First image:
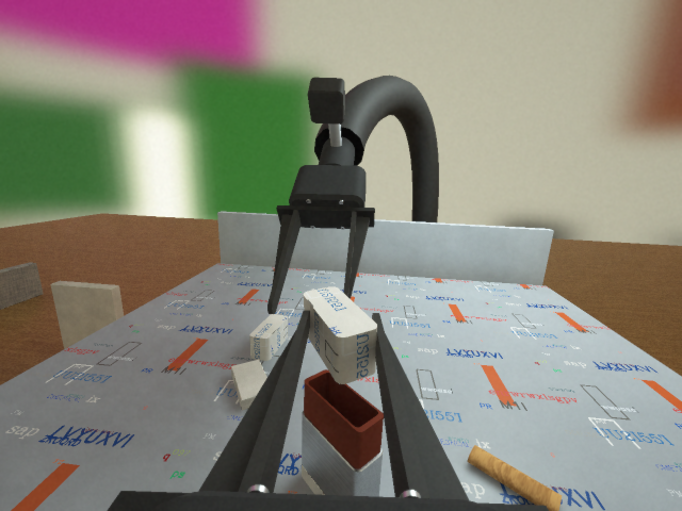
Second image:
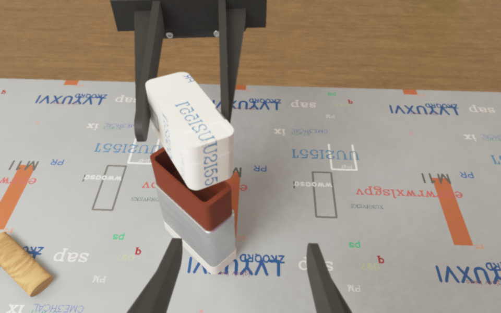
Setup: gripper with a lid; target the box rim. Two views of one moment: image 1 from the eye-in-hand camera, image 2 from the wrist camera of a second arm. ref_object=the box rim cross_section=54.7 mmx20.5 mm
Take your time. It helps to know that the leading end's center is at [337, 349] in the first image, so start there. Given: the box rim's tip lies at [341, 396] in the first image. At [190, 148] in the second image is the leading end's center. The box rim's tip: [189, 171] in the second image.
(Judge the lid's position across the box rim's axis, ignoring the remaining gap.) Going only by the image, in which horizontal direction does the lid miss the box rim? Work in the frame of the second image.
Rightward
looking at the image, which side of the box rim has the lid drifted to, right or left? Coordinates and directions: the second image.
right
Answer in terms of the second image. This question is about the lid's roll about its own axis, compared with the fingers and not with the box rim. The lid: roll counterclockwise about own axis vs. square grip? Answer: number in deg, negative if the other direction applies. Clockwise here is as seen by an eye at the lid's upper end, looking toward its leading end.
+26
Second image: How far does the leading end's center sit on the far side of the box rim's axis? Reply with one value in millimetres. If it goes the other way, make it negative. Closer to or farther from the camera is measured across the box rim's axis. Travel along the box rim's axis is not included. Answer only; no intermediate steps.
-8.1
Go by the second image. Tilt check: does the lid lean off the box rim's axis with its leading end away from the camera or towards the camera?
Towards
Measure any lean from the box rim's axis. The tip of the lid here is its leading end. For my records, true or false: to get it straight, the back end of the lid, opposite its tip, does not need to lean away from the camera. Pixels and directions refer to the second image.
True
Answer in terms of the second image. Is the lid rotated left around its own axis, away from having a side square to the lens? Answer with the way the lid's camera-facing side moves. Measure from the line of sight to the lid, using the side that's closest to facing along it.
No
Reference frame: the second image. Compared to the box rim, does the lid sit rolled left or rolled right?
Left
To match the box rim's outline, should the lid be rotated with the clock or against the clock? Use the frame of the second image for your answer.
against
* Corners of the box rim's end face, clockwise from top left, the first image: [302, 380], [327, 368], [385, 415], [359, 434]
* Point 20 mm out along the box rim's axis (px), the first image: [342, 368]
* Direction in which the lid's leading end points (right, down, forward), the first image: [0.00, 0.95, 0.31]
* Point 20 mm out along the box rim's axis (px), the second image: [185, 148]
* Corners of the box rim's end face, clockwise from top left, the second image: [147, 156], [174, 139], [233, 187], [206, 208]
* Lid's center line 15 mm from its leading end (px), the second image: [188, 127]
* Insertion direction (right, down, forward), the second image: [-0.01, 0.68, 0.74]
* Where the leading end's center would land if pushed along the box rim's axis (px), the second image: [194, 181]
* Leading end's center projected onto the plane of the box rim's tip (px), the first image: [335, 387]
